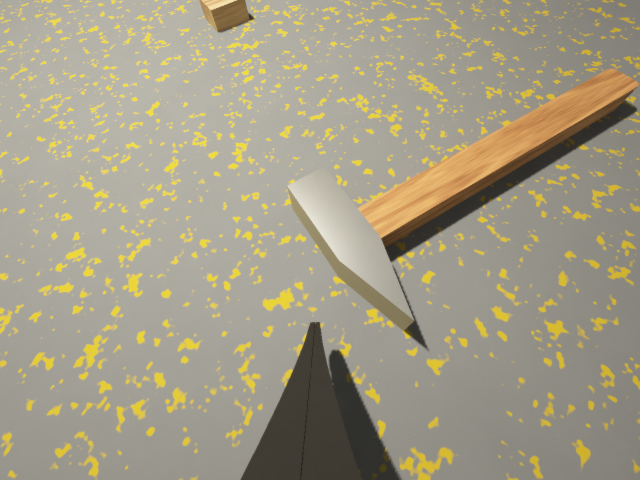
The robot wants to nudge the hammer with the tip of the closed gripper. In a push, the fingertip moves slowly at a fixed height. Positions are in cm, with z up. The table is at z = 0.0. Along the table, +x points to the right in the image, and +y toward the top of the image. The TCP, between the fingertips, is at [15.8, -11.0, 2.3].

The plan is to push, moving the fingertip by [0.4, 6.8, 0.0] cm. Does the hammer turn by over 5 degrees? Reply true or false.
true

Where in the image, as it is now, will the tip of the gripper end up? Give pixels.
[322, 215]

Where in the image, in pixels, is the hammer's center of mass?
[365, 224]

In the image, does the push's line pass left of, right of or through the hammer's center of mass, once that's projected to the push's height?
Left of it

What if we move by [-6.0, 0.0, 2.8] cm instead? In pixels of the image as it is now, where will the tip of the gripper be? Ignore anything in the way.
[175, 317]
